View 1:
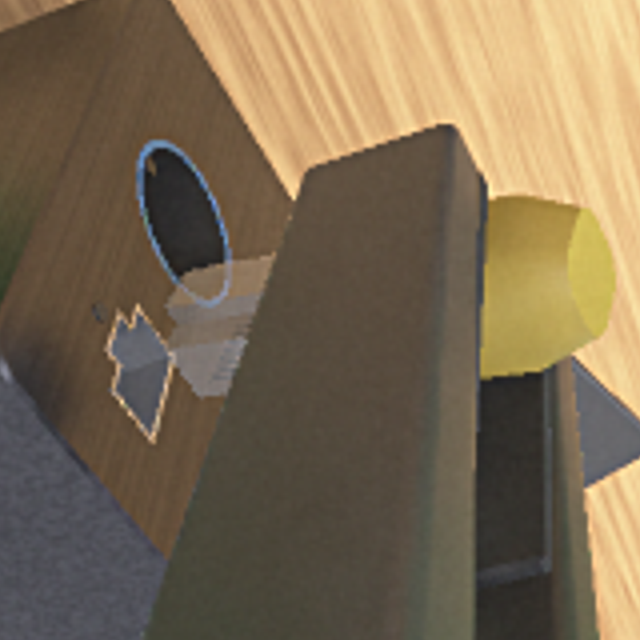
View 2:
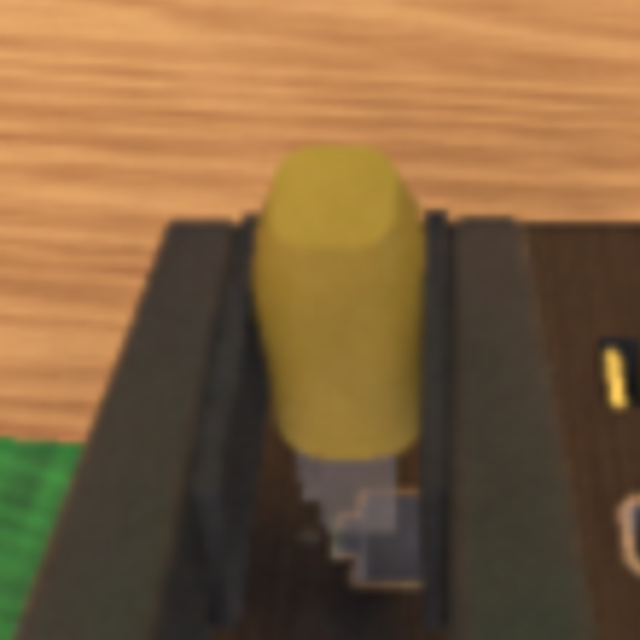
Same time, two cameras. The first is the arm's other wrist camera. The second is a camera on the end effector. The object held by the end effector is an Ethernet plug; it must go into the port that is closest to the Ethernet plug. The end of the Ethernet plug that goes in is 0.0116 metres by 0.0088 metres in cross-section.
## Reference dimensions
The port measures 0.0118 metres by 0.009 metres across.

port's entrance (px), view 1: (144, 372)
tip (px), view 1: (202, 330)
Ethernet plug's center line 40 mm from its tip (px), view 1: (580, 273)
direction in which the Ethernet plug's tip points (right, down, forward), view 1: [-0.91, 0.15, 0.39]
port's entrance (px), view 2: (394, 536)
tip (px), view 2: (362, 479)
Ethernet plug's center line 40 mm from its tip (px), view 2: (334, 204)
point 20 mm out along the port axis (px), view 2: (388, 382)
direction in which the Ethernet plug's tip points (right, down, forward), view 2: [0.01, 0.65, 0.76]
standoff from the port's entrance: 8 mm
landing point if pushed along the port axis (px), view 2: (366, 539)
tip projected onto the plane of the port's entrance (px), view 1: (128, 355)
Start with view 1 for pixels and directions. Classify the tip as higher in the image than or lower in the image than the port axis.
higher
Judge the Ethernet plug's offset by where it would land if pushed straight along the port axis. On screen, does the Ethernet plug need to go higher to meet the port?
No
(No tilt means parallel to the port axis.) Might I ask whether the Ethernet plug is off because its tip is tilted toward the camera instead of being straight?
No
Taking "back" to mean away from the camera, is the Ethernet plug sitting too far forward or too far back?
too far forward
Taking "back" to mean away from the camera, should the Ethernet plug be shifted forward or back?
back
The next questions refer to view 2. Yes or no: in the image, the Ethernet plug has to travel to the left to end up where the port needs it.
No
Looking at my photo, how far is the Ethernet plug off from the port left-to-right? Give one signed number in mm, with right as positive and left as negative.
-3 mm
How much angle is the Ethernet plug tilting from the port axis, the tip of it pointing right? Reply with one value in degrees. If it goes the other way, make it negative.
1
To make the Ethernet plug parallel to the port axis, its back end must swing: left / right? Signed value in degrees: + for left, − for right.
-1
